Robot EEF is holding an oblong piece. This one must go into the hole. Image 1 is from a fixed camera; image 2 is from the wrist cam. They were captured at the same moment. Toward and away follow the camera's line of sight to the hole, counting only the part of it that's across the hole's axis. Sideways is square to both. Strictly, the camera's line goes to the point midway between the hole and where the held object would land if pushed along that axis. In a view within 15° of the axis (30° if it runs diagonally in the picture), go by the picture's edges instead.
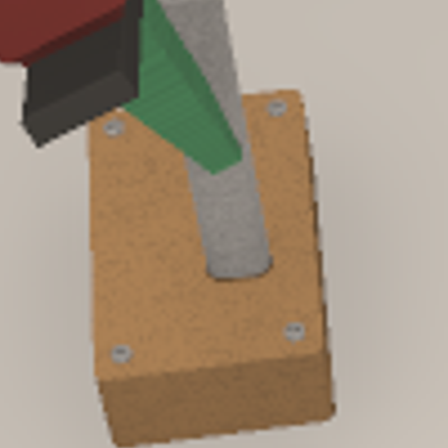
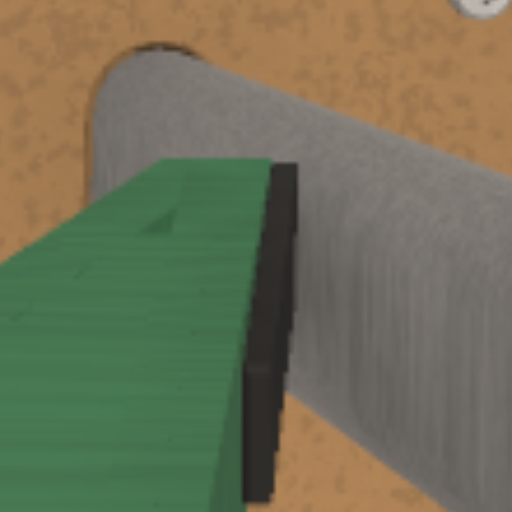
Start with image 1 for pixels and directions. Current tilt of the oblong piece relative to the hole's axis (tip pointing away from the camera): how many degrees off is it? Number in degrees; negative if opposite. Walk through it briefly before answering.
If it were straight, the oblong piece would be seen about 40° from end-on
It's seen about 39° from end-on
Its back end leans 40 - 39 = 1° closer to the camera, so its tip points farther from the camera
Answer: +1
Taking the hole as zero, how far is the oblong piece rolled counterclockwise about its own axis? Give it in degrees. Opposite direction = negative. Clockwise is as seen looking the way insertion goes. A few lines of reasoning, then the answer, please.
Across its tip, its midline runs from (207, 266) to (270, 258)
Matched to the hole, that would run from (207, 266) to (270, 258)
So it's rolled about 0°
Answer: 0
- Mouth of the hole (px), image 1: (239, 264)
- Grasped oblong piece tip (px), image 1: (239, 262)
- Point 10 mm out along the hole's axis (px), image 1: (233, 232)
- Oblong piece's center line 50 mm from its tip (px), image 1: (206, 98)
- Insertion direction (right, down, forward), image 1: [0.00, 0.68, 0.74]
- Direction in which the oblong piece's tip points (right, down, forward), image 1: [0.00, 0.67, 0.74]
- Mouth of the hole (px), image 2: (155, 162)
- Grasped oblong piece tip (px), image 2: (155, 162)
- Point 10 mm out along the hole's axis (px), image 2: (199, 186)
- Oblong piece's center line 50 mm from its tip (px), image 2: (457, 327)
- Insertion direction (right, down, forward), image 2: [-0.39, 0.04, 0.92]
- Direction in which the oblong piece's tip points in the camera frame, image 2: [-0.39, 0.04, 0.92]
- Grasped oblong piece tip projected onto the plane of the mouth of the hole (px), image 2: (154, 161)
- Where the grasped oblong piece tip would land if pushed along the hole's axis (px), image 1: (239, 263)
